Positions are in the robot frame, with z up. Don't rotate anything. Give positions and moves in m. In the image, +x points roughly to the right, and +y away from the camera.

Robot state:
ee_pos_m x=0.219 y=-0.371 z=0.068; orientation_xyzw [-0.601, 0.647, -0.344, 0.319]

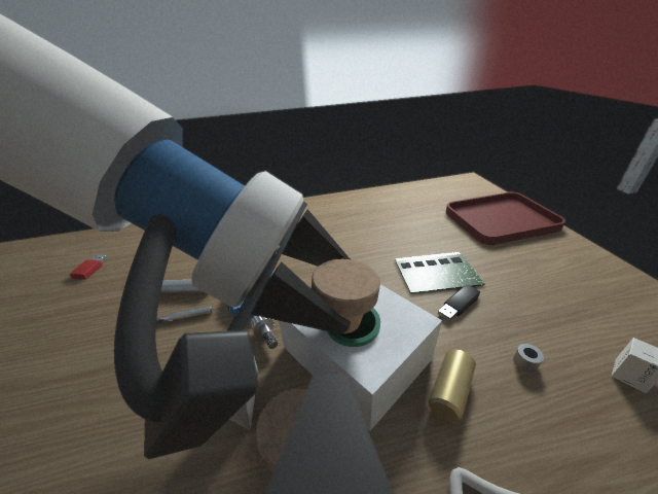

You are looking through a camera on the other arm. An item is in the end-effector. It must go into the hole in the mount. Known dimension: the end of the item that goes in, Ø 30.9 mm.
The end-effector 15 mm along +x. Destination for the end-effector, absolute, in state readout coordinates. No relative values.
x=0.234 y=-0.371 z=0.068

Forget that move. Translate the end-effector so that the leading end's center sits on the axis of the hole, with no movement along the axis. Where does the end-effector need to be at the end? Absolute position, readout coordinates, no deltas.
x=0.226 y=-0.370 z=0.068
